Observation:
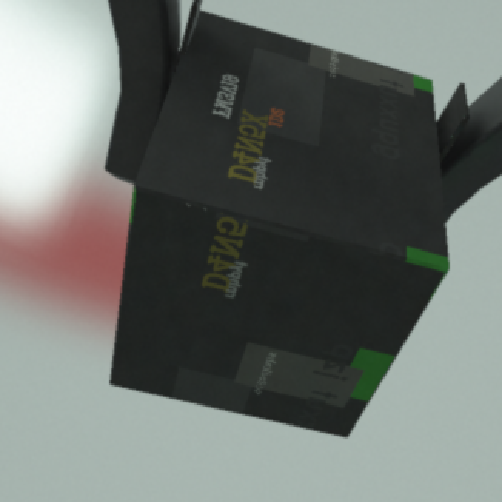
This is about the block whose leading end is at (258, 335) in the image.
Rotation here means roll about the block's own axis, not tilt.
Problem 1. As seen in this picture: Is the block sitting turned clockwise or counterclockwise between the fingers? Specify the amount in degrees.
counterclockwise, 5.4°
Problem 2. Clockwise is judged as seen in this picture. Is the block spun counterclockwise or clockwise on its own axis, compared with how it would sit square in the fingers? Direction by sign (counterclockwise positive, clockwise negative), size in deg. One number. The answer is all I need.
5.4
